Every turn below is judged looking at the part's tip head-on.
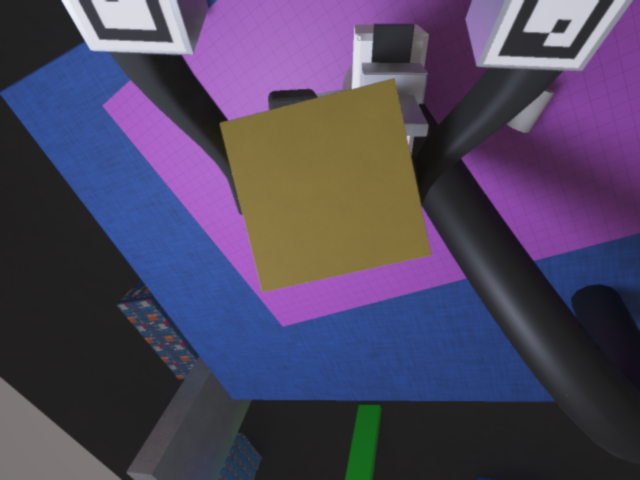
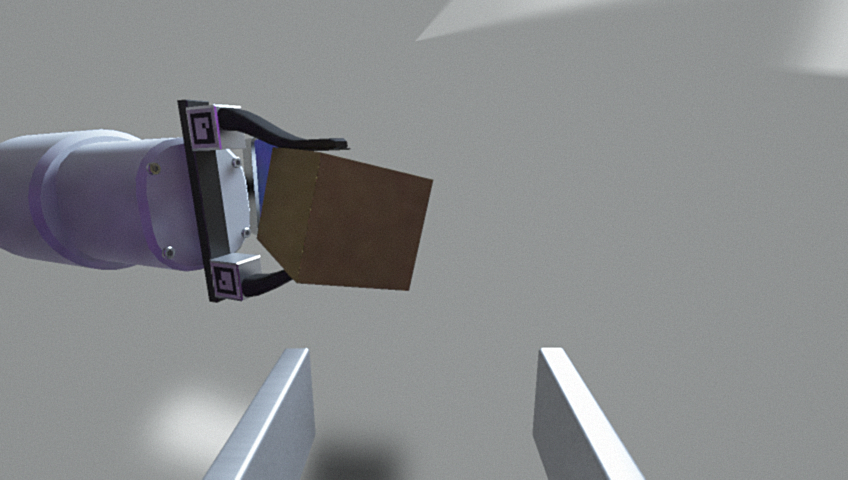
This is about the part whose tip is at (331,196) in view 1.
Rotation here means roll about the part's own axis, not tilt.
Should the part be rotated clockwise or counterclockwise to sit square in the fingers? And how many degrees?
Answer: Counterclockwise, 15.8 deg
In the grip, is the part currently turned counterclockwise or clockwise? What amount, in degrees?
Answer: Clockwise, 15.8 deg
